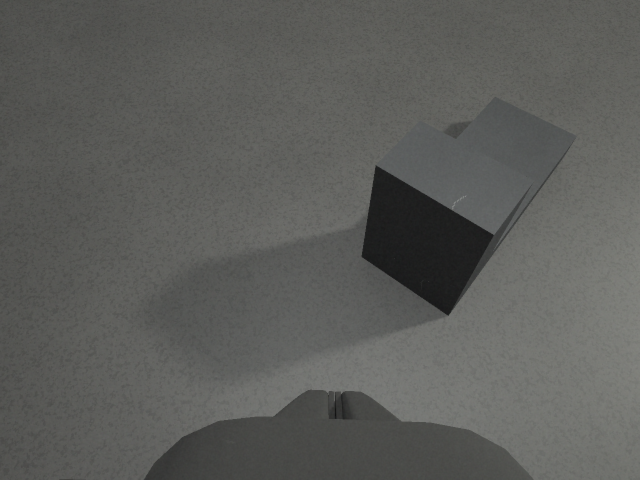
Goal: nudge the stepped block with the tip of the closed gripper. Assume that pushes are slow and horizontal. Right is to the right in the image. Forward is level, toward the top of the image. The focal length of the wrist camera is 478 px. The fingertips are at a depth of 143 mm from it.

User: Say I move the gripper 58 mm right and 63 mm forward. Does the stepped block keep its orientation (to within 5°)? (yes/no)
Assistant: no

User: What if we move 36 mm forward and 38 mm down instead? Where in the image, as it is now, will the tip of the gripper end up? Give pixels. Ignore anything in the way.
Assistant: (329, 336)

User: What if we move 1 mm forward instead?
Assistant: (334, 398)

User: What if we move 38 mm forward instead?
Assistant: (332, 290)
